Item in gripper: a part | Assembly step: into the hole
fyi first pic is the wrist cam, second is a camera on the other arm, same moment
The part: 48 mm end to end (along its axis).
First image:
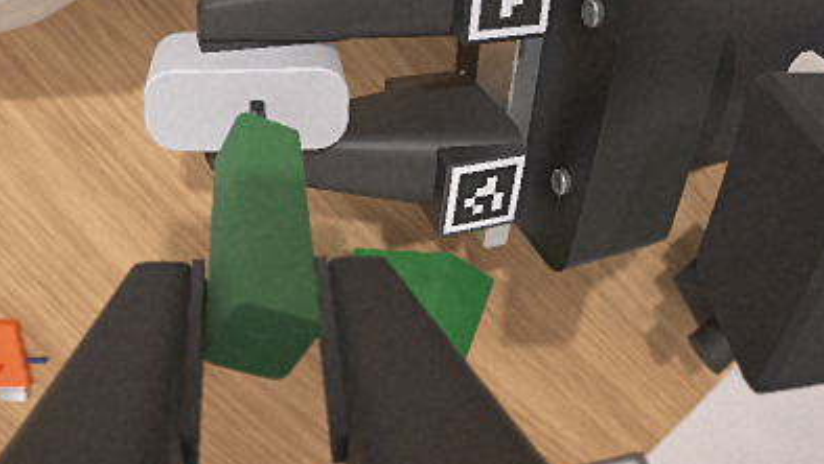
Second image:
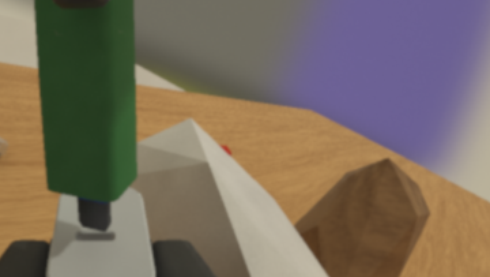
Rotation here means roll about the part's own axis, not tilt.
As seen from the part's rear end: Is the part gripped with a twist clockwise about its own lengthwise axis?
Yes
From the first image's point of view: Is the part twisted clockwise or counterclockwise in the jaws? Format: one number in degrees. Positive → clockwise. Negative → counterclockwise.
25
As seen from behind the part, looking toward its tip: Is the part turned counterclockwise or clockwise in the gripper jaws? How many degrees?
25 degrees clockwise
